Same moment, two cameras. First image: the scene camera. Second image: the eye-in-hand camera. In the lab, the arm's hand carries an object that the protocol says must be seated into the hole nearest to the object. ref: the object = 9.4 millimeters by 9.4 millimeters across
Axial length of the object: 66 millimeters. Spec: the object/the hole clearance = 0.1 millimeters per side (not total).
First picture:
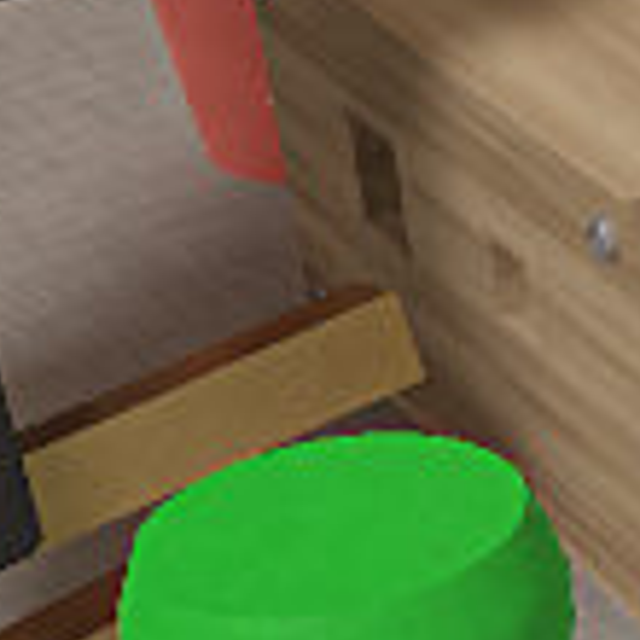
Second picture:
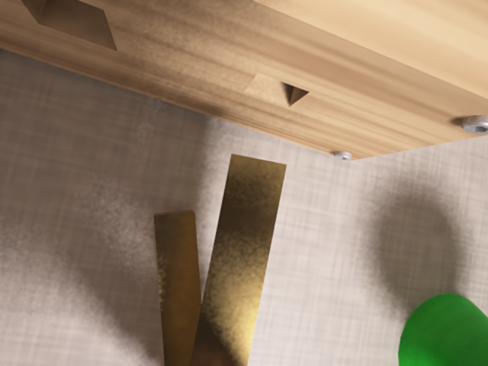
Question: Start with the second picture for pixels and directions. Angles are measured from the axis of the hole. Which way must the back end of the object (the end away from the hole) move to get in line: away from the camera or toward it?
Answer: Toward it
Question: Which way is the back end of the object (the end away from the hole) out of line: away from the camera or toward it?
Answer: Away from the camera
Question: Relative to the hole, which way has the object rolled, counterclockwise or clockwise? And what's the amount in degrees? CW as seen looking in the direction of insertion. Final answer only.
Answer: counterclockwise, 11.5 deg
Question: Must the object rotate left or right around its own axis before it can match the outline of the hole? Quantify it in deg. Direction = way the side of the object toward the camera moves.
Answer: right, 11.5 deg
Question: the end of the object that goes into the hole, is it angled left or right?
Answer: left
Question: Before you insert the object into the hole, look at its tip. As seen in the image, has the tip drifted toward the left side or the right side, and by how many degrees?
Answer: The left side, 3.2 degrees
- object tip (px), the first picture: (391, 329)
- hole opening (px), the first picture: (512, 290)
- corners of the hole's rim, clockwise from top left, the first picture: (486, 231), (524, 261), (539, 349), (501, 318)
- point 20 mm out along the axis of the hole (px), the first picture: (328, 348)
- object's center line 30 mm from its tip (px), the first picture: (123, 449)
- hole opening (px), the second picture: (275, 91)
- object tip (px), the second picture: (257, 160)
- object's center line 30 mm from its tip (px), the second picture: (225, 324)
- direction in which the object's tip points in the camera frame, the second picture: [0.19, -0.98, 0.00]
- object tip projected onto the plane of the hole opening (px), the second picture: (274, 91)
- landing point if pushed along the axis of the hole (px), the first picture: (512, 290)
